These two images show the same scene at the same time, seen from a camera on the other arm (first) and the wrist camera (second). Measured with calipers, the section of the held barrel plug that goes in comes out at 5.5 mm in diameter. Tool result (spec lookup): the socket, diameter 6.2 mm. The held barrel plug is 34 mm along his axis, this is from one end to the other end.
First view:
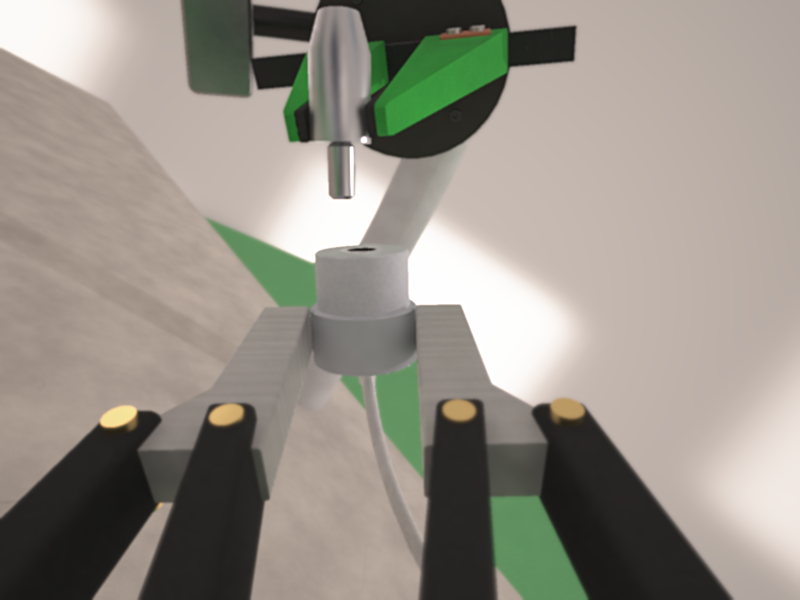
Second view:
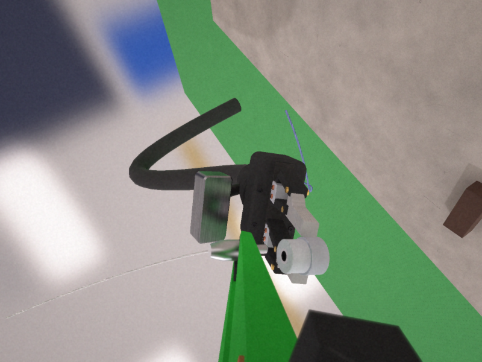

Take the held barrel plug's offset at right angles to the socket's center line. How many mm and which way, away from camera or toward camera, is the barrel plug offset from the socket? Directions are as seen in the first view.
2.6 mm toward the camera.

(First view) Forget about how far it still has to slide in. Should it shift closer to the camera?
No

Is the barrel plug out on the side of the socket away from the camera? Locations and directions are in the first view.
No

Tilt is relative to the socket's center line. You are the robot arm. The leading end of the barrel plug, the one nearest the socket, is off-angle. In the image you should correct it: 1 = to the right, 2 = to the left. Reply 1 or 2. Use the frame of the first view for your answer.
1

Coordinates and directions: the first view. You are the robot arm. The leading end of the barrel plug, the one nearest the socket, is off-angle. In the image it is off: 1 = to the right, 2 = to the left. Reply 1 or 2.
2

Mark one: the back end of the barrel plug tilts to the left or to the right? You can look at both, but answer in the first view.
right

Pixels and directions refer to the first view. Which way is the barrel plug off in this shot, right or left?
It's off to the left.
